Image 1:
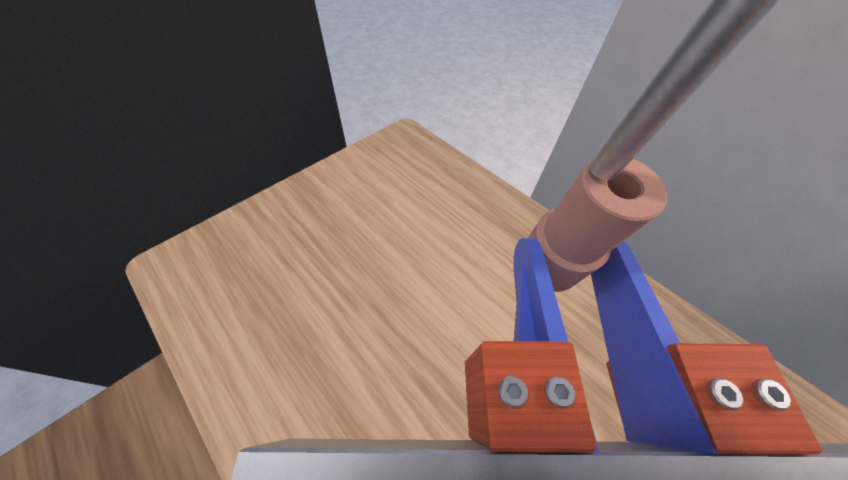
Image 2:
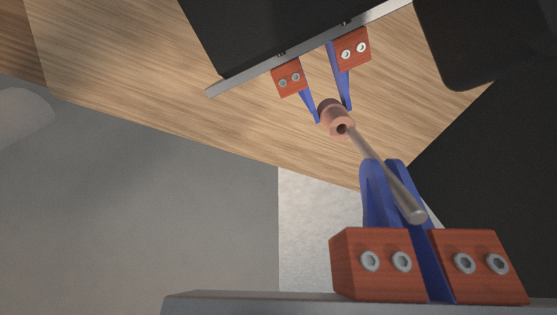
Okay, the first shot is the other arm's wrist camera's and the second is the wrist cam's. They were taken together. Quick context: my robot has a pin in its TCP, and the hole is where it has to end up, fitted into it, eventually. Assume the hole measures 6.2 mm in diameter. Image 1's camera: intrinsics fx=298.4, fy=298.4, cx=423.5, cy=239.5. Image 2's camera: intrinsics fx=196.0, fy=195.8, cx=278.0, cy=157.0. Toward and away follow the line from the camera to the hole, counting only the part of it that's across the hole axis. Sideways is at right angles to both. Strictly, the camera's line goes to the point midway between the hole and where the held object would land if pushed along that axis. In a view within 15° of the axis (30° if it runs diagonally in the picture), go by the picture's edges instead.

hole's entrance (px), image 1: (625, 184)
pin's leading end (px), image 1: (601, 170)
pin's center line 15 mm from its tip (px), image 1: (659, 101)
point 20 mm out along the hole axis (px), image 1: (720, 86)
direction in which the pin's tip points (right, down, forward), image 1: [-0.02, 0.45, 0.89]
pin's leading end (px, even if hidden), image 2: (350, 131)
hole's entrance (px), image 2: (342, 129)
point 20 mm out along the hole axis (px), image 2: (352, 144)
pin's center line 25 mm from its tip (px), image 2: (366, 151)
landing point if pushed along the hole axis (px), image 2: (350, 130)
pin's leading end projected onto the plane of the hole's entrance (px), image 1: (599, 173)
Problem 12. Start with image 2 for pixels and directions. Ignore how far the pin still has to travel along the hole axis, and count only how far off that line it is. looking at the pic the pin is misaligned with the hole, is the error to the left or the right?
to the right
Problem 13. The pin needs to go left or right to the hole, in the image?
Left
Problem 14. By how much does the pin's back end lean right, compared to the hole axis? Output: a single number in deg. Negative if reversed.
-1
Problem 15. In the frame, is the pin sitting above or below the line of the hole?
Below
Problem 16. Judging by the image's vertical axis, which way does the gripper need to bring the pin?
Up
